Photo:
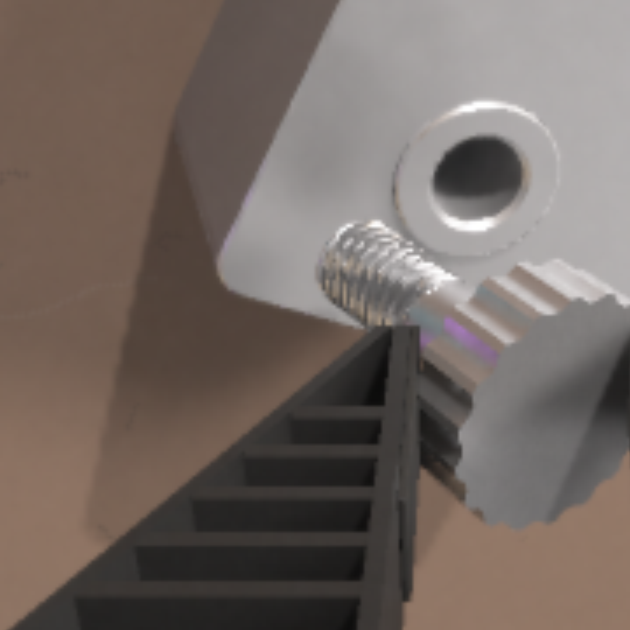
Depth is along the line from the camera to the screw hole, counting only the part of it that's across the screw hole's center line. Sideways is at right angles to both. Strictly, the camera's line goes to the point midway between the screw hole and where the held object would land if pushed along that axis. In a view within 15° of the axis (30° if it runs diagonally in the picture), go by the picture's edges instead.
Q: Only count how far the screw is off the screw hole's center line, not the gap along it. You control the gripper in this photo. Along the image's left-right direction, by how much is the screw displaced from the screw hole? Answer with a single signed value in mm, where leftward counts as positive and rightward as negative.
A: +16 mm
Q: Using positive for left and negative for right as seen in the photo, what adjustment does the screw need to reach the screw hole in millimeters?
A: -16 mm
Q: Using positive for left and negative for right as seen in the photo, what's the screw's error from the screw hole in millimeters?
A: +16 mm
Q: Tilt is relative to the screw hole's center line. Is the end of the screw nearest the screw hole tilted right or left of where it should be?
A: left
